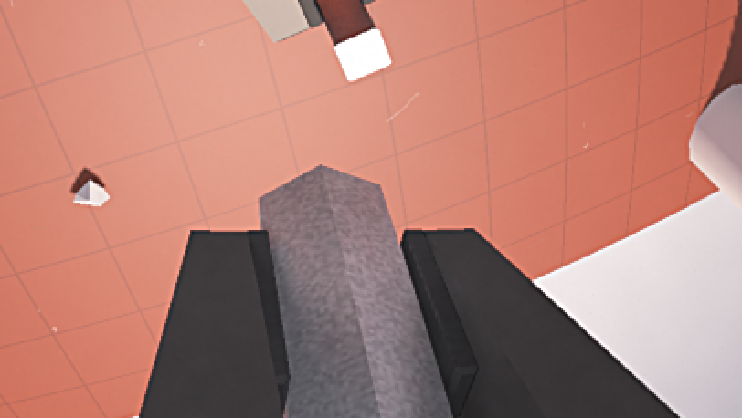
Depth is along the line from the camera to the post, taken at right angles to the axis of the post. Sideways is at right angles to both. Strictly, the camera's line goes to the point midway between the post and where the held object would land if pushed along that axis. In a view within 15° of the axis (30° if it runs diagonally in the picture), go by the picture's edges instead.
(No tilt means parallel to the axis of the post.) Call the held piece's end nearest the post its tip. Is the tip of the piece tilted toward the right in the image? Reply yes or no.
yes
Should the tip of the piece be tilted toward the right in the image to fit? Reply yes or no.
no
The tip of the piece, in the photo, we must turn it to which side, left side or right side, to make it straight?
left
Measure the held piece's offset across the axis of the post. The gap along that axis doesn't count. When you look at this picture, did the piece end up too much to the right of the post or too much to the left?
left
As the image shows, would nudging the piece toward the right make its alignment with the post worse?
No
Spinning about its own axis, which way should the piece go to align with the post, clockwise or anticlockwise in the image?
It should go anticlockwise.
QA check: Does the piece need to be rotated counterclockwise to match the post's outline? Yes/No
Yes
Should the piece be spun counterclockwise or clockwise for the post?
Counterclockwise
